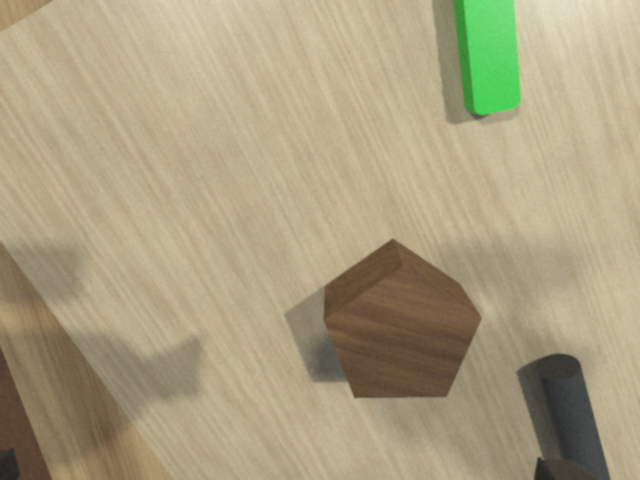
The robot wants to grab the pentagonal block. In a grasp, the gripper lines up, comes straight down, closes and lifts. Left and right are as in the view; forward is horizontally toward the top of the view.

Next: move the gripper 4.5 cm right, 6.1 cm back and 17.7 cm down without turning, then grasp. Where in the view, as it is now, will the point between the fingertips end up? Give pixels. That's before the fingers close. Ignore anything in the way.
(390, 315)

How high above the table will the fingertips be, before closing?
1.6 cm

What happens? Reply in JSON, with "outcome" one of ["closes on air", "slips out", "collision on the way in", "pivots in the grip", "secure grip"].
{"outcome": "secure grip"}
